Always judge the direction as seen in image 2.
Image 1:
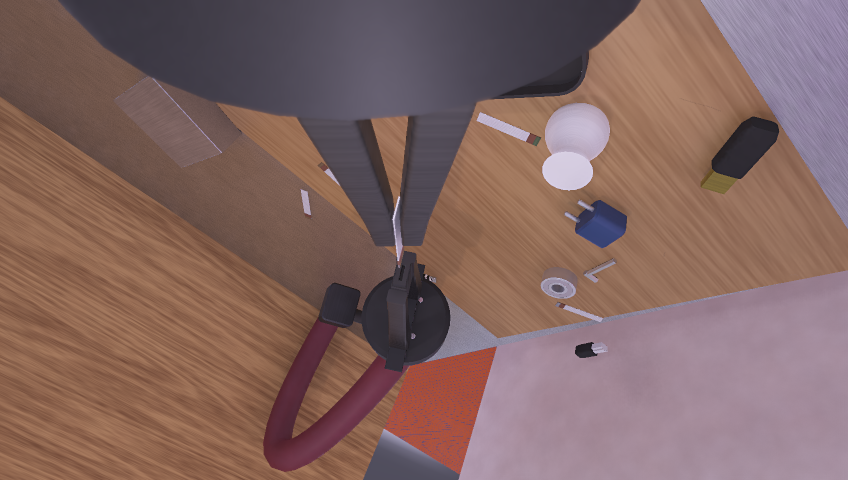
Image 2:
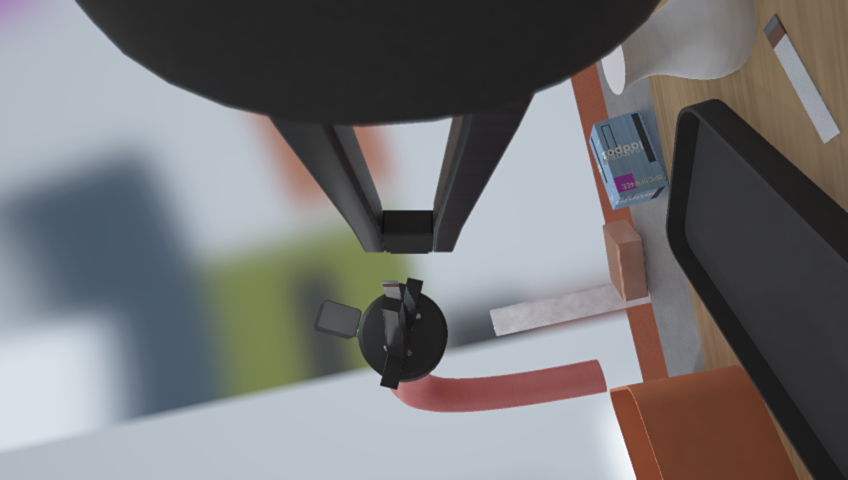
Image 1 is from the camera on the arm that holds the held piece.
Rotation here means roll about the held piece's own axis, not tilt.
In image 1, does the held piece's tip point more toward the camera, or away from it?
away
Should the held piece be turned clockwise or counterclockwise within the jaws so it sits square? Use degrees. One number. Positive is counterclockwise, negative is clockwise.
-13
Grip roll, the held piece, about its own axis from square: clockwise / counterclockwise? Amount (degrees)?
13° counterclockwise
